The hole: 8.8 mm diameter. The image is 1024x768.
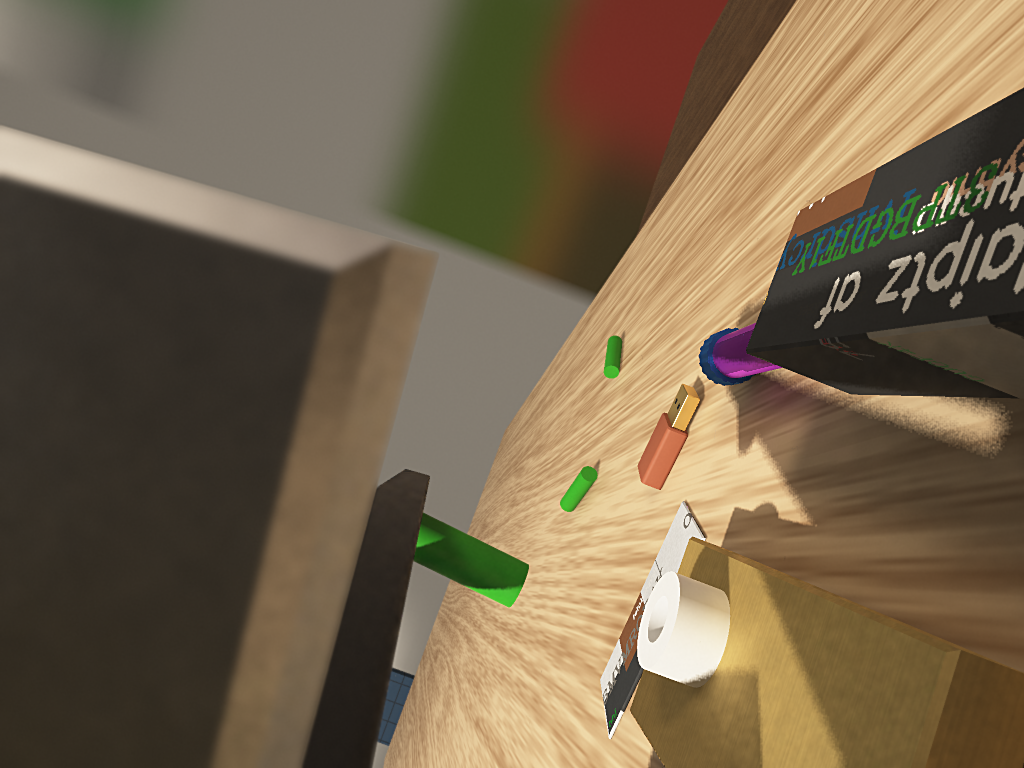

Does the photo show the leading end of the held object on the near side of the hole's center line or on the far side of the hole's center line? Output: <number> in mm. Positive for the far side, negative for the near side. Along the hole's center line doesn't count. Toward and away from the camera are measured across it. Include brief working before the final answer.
Tip at [518, 585], hole at [657, 619]
Gap along the axis ≈ 27.1 mm
Pushed straight in, it lands at [655, 636]
Its miss has a component of 3.0 px to the near side
Scale that way ≈ 1.83 px/mm
Offset = 3.0 / 1.83 = 1.6 mm
Answer: -1.6
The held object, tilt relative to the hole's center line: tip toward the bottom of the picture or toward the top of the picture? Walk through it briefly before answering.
Tip at [518, 585]
10 mm back along its center line: [469, 561]
If it were straight, that would be at [467, 566]
The difference has a component of 5.3 px toward the top of the picture
At about 5.68 px/mm, that's 5.3 / 5.68 = 0.9 mm
Its rear end leans asin(0.9 / 10) = 5° that way, so its tip points toward the bottom of the picture
Answer: Down
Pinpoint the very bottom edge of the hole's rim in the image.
[650, 642]
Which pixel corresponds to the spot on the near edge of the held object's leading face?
[522, 587]
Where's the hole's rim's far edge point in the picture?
[650, 616]
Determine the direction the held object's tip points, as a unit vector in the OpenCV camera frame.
[0.89, 0.45, 0.05]
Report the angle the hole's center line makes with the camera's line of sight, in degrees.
71°
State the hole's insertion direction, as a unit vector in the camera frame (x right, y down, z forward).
[0.93, 0.36, 0.04]
